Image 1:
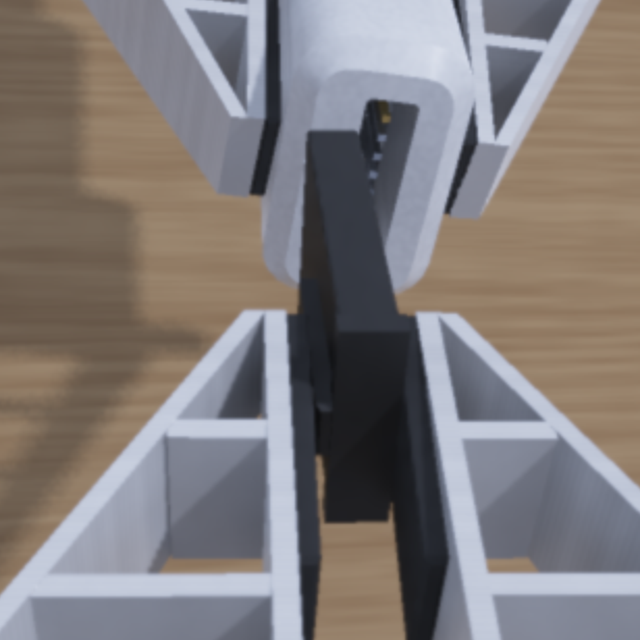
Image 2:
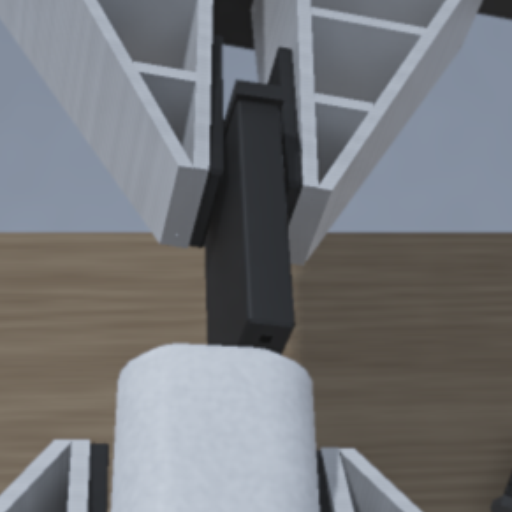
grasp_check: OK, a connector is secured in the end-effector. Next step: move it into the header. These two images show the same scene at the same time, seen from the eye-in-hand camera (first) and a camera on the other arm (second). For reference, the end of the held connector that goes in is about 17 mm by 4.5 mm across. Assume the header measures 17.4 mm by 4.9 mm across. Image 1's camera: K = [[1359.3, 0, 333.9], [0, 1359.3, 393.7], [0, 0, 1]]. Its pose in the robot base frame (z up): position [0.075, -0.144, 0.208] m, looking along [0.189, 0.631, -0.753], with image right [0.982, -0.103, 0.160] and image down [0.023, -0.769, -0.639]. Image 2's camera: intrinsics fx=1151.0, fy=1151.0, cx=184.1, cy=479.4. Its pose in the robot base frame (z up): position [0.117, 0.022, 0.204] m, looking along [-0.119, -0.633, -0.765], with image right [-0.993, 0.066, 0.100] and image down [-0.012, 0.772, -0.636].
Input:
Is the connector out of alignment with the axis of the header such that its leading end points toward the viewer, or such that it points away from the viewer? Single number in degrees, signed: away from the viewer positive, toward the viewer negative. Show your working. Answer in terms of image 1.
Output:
Leading end at (327, 213)
20 mm back along its center line: (351, 350)
If it were straight, that would be at (342, 358)
The difference has a component of 5.9 px toward the viewer
At about 9.72 px/mm, that's 5.9 / 9.72 = 0.6 mm
Its back end leans asin(0.6 / 20) = 2° that way, so its leading end points away from the viewer
Answer: 2
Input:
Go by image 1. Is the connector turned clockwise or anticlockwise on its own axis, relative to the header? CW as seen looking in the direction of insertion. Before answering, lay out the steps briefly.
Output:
Across its leading end, its midline runs from (302, 213) to (352, 213)
Matched to the header, that would run from (302, 210) to (351, 215)
So it's rolled about 7° anticlockwise
Answer: Anticlockwise
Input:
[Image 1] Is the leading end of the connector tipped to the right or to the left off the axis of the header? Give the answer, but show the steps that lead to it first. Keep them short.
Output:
Leading end at (327, 213)
20 mm back along its center line: (351, 350)
If it were straight, that would be at (342, 358)
The difference has a component of 9.9 px to the right
At about 12.77 px/mm, that's 9.9 / 12.77 = 0.8 mm
Its back end leans asin(0.8 / 20) = 2° that way, so its leading end points to the left
Answer: Left
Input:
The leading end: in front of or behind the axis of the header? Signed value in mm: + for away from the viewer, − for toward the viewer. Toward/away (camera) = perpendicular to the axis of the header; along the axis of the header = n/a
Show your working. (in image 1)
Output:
Image 1: leading end at (327, 213), header at (374, 183)
Image 2: leading end at (249, 375), header at (199, 421)
Let g be the gap along the axis, d the offset away from image 1's camera, and s the offset to the right in image 1
s ≈ -4.6 mm
In image 1 it looks 1.9 mm out along the axis: 0.55 g + 0.83 d + 0.03 s = 1.9
In image 2 it looks 4.4 mm out along the axis: 0.82 g - 0.53 d + 0.21 s = 4.4
Solving: g = 5.7 mm, d = -1.3 mm
Answer: -1.3
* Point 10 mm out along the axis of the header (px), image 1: (384, 246)
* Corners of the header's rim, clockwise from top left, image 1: (366, 97), (421, 104), (381, 261), (331, 256)
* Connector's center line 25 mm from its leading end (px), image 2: (240, 181)
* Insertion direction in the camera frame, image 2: [-0.01, 0.85, -0.52]
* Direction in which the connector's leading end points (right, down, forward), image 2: [0.01, 0.87, -0.49]
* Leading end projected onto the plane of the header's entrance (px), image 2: (250, 424)
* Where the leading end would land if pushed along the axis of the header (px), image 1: (323, 178)
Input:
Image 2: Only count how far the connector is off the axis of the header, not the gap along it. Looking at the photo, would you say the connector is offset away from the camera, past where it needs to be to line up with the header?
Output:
Yes
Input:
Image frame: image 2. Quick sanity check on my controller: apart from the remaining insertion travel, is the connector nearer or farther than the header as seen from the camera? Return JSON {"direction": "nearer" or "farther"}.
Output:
{"direction": "farther"}
